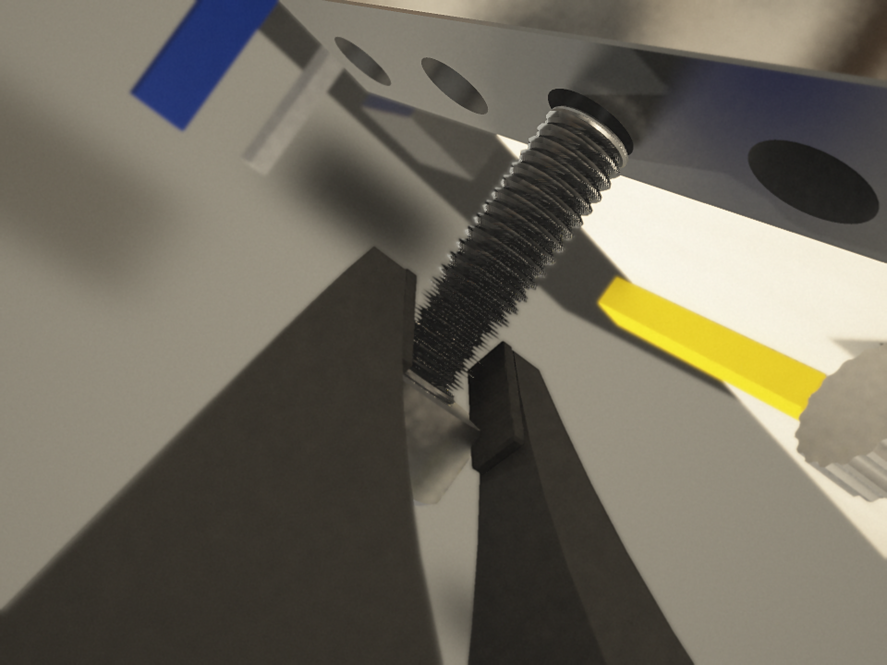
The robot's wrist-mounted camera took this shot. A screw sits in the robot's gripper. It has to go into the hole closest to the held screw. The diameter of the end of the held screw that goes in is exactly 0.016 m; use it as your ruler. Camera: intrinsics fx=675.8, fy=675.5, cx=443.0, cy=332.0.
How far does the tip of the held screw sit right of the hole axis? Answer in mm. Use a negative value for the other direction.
1.2
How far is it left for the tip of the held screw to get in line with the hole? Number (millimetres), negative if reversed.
1.2
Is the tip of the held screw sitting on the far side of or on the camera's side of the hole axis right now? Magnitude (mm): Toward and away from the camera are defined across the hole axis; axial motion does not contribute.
0.3 mm to the camera's side
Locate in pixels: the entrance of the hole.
(589, 123)
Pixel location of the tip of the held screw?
(590, 135)
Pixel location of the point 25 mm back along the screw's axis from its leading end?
(502, 257)
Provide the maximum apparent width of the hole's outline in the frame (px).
102
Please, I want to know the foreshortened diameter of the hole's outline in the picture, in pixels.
39
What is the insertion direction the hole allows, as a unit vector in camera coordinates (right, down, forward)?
[0.59, -0.81, 0.00]
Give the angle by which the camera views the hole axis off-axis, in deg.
69
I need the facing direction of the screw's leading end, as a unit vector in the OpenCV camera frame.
[0.59, -0.81, 0.00]
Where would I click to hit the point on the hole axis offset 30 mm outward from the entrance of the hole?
(484, 269)
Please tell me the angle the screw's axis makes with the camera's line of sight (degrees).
70
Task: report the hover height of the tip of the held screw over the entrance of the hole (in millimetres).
1.6
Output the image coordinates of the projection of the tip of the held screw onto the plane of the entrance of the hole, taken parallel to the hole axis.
(596, 127)
